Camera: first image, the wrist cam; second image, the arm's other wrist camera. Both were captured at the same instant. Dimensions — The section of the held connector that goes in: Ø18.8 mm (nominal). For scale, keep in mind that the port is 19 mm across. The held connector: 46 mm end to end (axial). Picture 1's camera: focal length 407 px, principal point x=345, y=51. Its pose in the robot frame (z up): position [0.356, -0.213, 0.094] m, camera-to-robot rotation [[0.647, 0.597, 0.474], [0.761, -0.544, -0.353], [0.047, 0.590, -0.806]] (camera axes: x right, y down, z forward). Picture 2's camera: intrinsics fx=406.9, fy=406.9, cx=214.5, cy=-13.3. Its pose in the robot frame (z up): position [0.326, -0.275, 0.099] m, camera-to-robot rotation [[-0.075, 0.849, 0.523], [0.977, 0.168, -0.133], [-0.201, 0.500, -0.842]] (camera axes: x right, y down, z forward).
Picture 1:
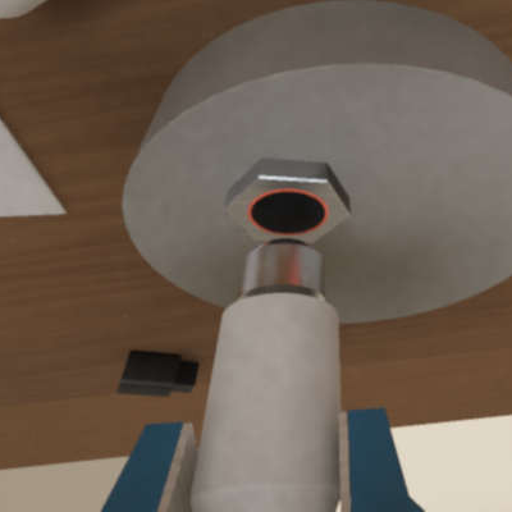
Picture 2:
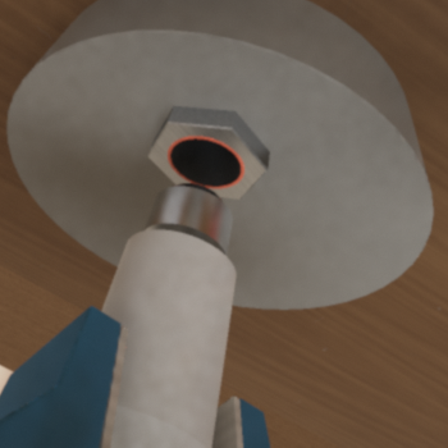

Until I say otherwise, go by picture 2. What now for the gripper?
It's lined up and straight, so push it straight in.

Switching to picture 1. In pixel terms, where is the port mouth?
x=288, y=213

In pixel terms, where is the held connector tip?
x=285, y=252

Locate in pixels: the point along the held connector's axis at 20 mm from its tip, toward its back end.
x=278, y=353

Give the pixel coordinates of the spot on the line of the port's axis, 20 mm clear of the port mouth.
x=282, y=297

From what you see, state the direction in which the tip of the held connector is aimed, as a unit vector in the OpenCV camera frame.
[-0.05, -0.59, 0.81]

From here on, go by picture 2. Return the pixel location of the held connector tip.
x=195, y=200

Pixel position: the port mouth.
x=205, y=163

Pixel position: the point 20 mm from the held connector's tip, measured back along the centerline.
x=171, y=295

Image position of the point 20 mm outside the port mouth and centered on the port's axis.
x=185, y=242

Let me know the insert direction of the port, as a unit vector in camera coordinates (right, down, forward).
[0.20, -0.50, 0.84]

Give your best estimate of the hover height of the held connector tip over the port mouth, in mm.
10

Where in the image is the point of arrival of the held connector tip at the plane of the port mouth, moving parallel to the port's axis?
x=205, y=163

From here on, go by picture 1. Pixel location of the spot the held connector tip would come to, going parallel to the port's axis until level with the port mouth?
x=288, y=213
